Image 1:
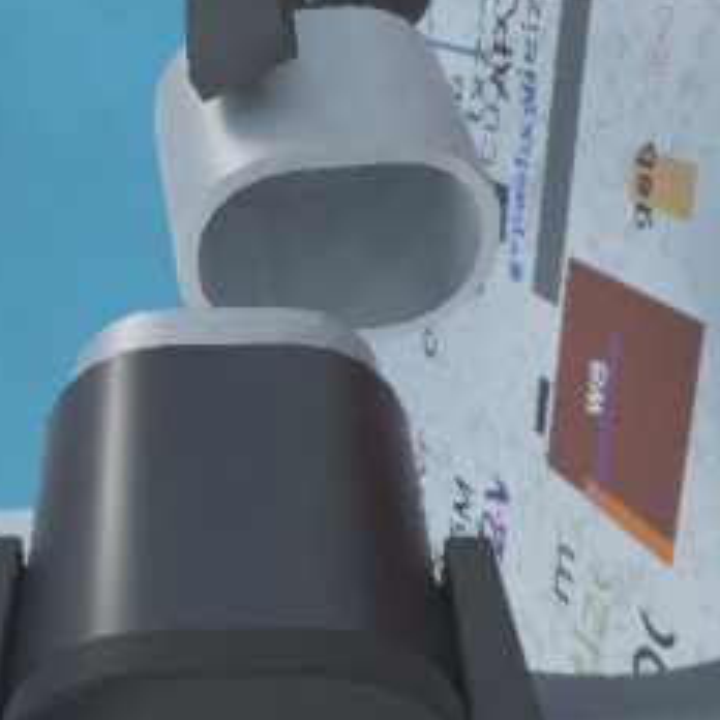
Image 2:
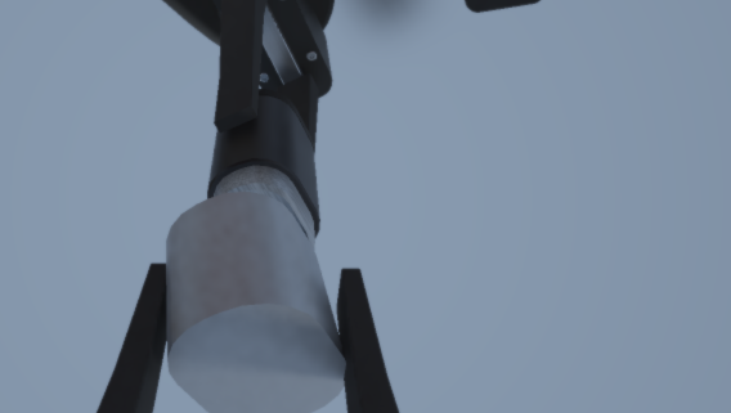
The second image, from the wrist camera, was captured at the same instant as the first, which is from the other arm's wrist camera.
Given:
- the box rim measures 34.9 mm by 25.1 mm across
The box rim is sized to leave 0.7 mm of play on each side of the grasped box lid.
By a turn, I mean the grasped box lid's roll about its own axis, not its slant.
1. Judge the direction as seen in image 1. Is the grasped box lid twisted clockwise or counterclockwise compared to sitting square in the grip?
Clockwise
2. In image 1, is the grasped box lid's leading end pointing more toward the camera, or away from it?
Toward
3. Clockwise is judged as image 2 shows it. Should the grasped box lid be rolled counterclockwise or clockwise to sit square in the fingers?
Clockwise
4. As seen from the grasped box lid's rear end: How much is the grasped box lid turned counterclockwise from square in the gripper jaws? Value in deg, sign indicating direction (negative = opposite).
27
